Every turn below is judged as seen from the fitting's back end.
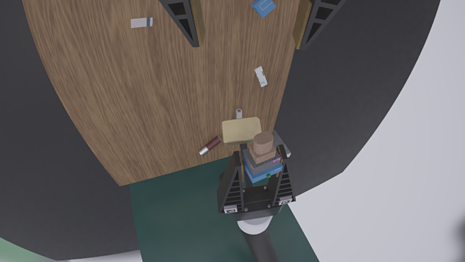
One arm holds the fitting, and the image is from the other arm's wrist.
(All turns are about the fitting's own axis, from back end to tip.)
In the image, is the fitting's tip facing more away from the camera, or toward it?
Toward

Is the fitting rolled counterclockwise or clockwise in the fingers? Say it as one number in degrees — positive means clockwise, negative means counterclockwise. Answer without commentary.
+15

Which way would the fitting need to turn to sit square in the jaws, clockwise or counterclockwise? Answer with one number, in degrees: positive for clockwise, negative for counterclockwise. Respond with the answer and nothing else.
-15
